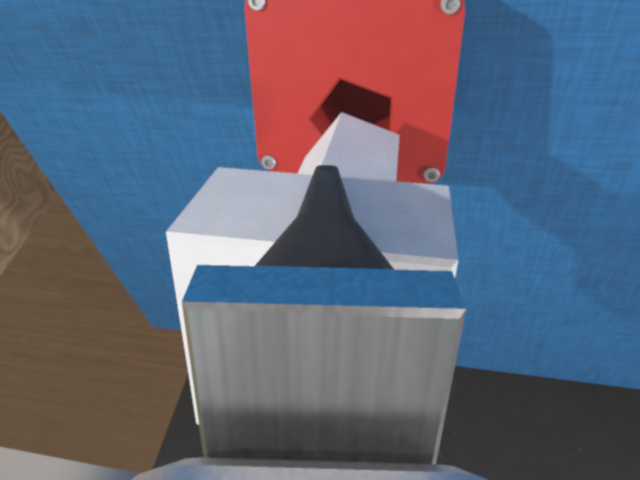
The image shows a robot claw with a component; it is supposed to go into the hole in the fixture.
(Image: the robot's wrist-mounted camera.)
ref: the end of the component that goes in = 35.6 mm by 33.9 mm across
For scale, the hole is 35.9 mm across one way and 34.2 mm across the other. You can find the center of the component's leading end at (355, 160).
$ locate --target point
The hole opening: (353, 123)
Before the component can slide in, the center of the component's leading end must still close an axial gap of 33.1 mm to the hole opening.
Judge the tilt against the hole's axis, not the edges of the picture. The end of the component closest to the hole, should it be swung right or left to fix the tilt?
It should be swung right.
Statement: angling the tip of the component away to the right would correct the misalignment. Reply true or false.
true
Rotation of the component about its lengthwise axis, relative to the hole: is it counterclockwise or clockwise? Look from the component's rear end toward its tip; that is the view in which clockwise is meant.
Clockwise
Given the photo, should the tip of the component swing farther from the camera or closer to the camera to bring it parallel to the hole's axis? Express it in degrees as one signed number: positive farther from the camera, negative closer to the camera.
-3
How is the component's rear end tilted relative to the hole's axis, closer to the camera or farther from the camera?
Closer
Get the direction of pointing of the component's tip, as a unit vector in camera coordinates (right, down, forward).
[0.15, -0.51, 0.84]
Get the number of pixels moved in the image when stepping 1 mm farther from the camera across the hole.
2.3
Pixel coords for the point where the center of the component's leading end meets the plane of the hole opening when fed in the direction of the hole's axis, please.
(367, 128)
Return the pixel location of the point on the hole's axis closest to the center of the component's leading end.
(339, 154)
